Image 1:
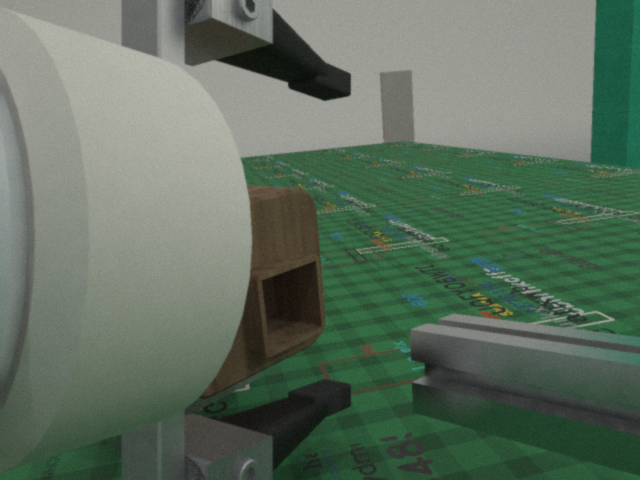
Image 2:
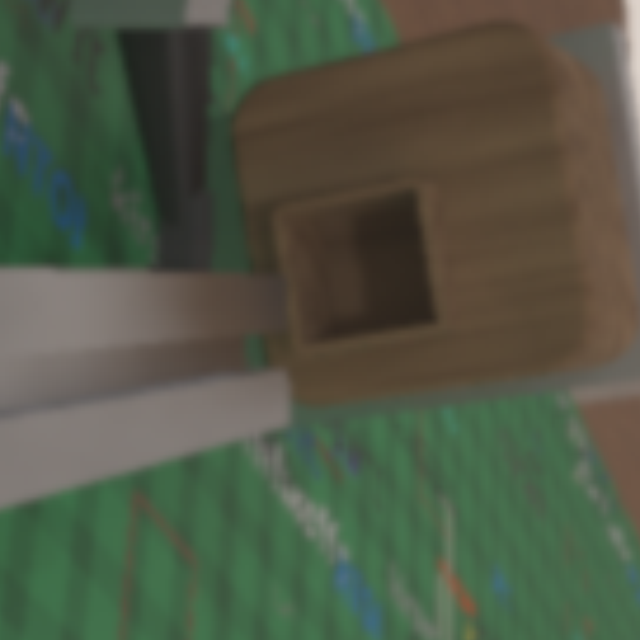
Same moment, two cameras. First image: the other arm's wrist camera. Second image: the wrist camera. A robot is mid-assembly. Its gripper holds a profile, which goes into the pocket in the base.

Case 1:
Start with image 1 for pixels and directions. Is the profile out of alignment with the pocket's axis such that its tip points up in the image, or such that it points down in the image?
Down
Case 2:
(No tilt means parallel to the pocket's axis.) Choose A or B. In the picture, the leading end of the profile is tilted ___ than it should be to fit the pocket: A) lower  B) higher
A
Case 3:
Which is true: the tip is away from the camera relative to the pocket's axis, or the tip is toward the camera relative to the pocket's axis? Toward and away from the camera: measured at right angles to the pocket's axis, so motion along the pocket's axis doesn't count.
Away
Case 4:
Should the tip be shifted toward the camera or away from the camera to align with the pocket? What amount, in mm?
Toward, 14 mm
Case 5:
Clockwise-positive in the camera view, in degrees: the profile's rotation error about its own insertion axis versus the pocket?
8°
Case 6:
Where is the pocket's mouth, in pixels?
(293, 305)
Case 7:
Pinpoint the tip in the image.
(434, 360)
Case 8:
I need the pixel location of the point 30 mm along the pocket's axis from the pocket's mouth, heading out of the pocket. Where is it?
(378, 328)
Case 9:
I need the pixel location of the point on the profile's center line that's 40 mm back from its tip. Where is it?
(609, 395)
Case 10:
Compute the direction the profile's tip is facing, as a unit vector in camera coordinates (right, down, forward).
[-0.73, -0.02, 0.68]
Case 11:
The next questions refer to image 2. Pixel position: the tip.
(213, 351)
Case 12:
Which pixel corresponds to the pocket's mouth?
(358, 268)
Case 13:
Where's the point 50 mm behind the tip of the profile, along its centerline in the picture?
(93, 365)
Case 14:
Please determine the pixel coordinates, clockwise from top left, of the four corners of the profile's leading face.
(140, 280), (286, 275), (288, 425), (143, 424)
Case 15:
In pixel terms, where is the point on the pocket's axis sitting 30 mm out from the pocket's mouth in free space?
(296, 263)
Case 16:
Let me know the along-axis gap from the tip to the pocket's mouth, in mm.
38 mm
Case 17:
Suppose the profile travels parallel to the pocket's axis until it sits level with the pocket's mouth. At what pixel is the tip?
(301, 347)
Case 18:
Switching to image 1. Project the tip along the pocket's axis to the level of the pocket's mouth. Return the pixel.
(322, 327)
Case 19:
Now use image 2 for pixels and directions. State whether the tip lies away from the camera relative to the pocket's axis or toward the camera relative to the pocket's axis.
Away
